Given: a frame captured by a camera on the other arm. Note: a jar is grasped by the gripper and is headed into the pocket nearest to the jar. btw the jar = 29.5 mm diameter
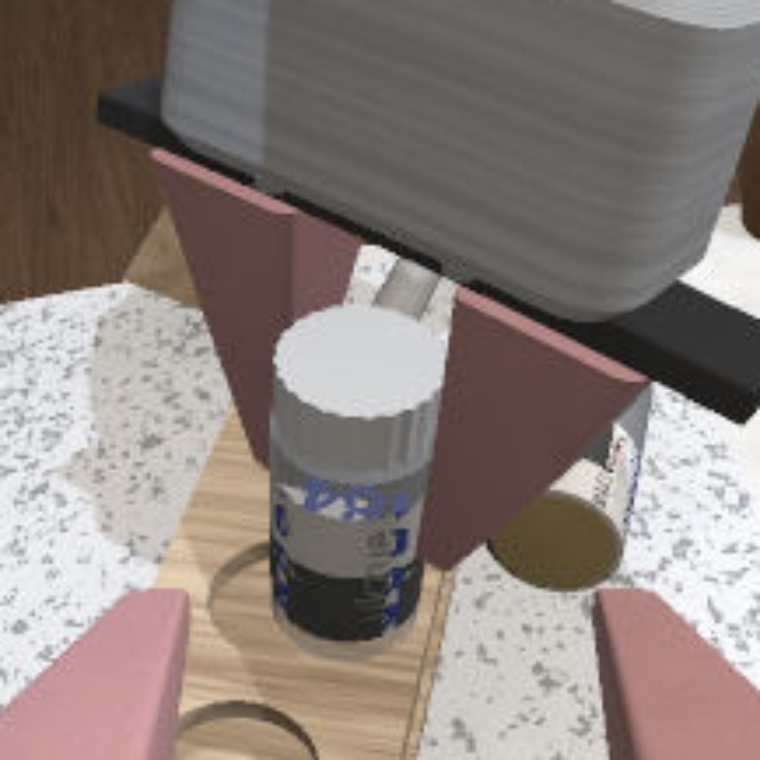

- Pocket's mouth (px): [287, 596]
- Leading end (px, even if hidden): [344, 605]
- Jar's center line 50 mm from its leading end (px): [356, 424]
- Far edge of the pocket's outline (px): [284, 538]
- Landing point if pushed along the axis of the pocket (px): [345, 614]
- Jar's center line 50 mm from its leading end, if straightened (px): [335, 411]
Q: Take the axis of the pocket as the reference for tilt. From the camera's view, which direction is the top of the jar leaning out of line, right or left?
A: Right
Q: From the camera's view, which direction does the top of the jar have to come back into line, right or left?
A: Left
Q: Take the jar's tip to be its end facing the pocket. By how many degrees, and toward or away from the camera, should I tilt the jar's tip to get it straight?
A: 4 degrees, toward the camera.
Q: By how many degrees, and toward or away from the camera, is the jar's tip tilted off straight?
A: 4 degrees, away from the camera.
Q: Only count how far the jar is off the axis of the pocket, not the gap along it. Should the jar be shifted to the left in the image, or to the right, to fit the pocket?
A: It should be shifted to the left.
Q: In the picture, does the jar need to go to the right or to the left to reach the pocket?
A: It needs to go to the left.
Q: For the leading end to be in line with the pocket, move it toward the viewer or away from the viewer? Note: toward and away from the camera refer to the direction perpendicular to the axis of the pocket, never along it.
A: Away
